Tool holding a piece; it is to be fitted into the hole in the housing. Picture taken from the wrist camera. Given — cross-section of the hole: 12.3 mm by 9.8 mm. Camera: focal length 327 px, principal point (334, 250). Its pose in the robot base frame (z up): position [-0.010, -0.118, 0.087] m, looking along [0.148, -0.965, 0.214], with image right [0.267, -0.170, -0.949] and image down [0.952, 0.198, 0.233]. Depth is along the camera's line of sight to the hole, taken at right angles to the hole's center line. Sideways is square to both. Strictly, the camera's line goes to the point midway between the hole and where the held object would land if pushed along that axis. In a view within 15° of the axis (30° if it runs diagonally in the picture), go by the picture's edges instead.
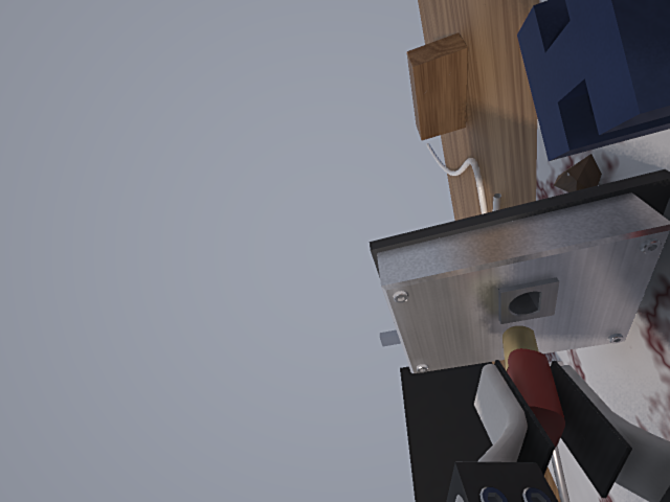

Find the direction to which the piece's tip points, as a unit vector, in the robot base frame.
[-0.17, -0.95, -0.25]

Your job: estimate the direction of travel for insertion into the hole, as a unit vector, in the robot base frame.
[-0.50, -0.87, 0.00]

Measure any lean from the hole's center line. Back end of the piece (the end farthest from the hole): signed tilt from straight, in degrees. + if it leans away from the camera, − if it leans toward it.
-23°

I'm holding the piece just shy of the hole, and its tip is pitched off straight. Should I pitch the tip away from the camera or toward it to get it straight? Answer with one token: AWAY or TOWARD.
TOWARD

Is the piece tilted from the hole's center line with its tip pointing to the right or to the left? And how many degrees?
9° right

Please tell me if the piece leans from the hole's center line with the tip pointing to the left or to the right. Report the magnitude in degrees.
9° right

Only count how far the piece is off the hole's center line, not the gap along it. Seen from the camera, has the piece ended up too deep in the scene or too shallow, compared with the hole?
Too deep

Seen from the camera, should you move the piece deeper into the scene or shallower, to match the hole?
Shallower

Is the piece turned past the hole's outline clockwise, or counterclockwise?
clockwise
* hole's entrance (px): (528, 304)
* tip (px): (520, 338)
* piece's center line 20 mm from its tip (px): (527, 378)
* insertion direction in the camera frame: [0.01, -0.65, 0.76]
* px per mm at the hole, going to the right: 3.2
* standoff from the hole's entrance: 5 mm
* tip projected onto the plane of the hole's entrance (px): (514, 327)
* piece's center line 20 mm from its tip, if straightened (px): (546, 391)
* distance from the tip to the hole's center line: 14 mm
